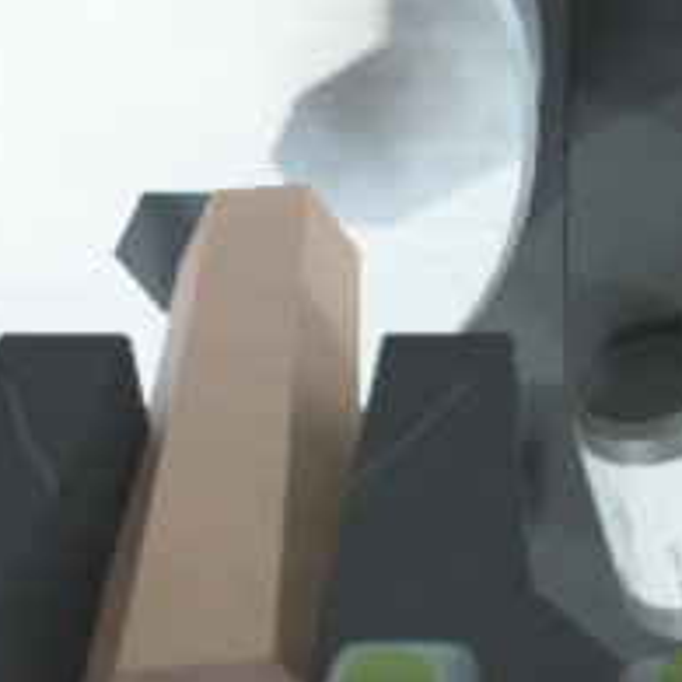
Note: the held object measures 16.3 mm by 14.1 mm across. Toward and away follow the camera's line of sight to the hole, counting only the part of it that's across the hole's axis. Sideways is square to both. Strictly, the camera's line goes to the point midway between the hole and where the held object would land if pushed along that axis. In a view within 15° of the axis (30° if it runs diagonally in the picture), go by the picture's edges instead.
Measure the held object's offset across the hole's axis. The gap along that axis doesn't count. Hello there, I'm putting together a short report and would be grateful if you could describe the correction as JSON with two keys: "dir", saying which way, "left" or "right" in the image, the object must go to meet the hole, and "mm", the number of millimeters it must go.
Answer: {"dir": "left", "mm": 6.7}
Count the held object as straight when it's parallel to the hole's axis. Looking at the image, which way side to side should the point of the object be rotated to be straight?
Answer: Right
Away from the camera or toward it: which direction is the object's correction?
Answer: Away from the camera.
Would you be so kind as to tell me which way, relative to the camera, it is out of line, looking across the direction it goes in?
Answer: Toward the camera
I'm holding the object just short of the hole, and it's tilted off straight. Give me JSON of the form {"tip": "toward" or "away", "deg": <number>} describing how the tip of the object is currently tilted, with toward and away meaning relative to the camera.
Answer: {"tip": "away", "deg": 6.5}
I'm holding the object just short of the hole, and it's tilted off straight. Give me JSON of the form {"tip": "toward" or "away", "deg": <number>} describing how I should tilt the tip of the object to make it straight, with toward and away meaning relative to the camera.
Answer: {"tip": "toward", "deg": 6.5}
